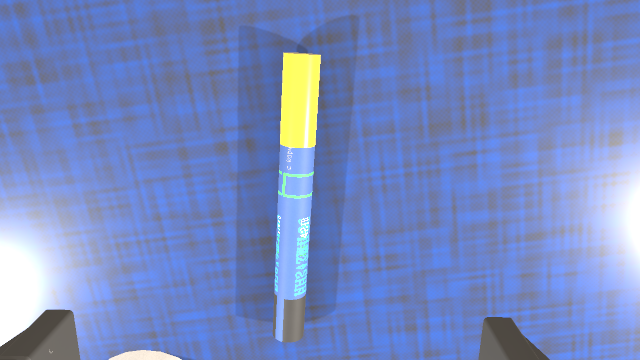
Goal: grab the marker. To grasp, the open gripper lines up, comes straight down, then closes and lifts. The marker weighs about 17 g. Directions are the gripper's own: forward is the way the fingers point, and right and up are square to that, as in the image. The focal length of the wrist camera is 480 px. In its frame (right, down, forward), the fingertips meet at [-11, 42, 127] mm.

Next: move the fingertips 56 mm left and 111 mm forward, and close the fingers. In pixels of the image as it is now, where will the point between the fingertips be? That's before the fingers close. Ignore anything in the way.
[182, 198]

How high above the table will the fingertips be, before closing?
3 mm

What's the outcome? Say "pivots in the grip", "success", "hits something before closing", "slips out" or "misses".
hits something before closing

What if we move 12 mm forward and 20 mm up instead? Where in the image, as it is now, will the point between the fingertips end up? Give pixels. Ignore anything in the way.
[282, 252]

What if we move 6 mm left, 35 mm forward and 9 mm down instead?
[268, 299]
